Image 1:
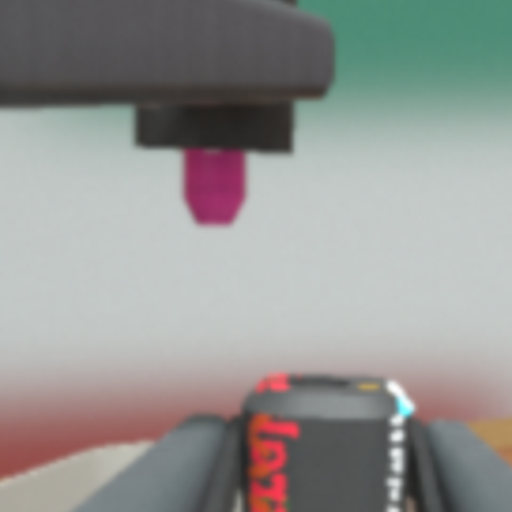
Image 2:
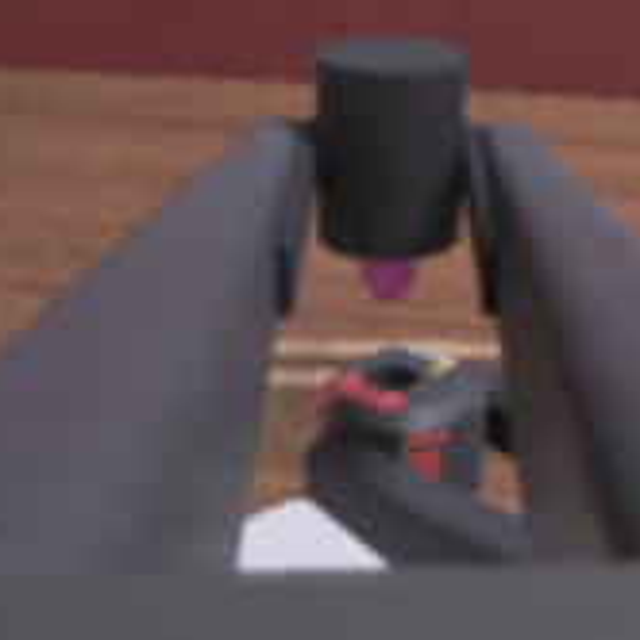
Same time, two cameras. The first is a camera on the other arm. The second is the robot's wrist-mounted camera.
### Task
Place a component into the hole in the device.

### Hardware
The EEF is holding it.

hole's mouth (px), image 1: (317,382)
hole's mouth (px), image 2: (390,377)
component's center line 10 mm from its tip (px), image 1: (214,130)
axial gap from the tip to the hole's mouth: 18.2 mm

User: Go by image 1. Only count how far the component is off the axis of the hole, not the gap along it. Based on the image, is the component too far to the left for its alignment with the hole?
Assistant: Yes

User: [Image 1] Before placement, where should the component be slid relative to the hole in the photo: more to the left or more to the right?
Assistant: It should be slid more to the right.
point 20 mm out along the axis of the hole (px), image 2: (392,237)

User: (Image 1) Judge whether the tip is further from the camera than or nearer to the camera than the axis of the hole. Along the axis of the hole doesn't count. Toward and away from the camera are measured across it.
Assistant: nearer

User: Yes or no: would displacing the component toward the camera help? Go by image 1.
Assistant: No
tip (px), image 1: (213,225)

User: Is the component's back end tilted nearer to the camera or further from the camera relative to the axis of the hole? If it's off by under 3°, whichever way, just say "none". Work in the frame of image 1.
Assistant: none
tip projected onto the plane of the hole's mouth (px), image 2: (385,431)
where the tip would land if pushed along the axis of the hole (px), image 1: (213,391)
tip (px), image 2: (387,296)
